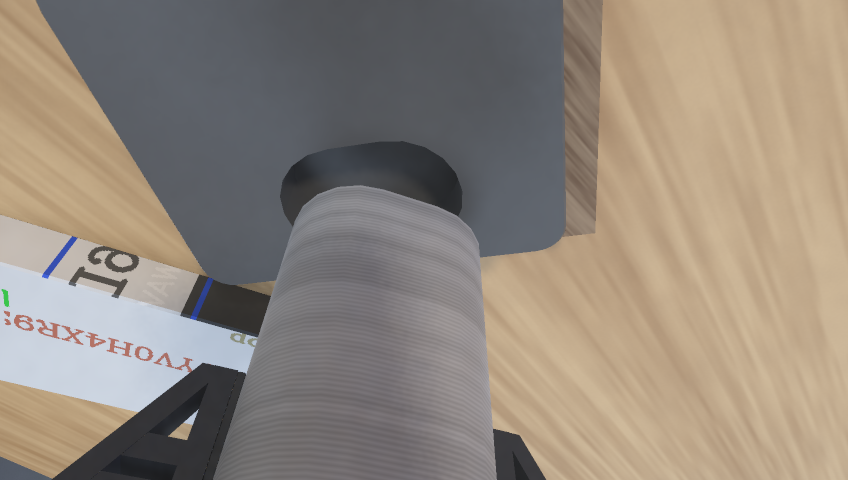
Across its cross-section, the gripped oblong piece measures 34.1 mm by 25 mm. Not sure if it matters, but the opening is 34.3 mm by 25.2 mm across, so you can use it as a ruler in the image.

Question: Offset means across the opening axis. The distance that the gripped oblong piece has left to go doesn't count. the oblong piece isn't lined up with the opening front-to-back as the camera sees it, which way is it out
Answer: back, away from the camera
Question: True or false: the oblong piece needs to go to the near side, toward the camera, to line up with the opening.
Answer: True
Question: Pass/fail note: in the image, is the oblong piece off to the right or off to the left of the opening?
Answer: Off to the right
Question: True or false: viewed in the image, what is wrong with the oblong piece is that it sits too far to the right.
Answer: True
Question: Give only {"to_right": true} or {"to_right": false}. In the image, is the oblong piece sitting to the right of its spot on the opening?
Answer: {"to_right": true}
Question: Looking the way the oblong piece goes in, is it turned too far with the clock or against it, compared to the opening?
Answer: With it
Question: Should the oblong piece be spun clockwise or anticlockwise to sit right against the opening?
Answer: anticlockwise
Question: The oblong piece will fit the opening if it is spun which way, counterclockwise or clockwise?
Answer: counterclockwise
